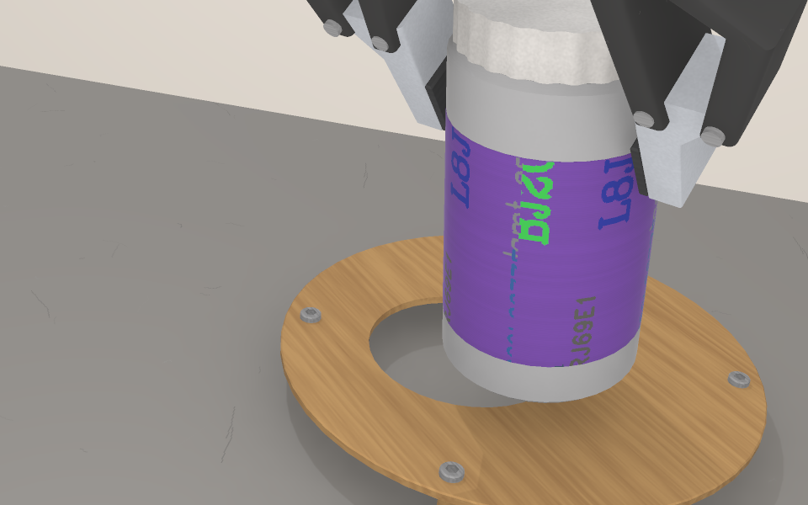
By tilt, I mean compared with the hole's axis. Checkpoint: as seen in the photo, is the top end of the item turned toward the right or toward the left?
left
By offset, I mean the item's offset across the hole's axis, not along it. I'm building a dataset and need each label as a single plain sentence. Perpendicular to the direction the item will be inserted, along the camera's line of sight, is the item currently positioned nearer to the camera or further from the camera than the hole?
It is positioned nearer to the camera.
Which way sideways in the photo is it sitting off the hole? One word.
right
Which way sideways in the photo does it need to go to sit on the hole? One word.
left
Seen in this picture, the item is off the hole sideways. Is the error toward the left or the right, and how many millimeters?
Toward the right, 21 mm
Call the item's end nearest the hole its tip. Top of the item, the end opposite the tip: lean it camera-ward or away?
Away
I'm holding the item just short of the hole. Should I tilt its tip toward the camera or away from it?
Toward the camera.
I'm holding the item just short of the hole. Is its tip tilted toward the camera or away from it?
Away from the camera.
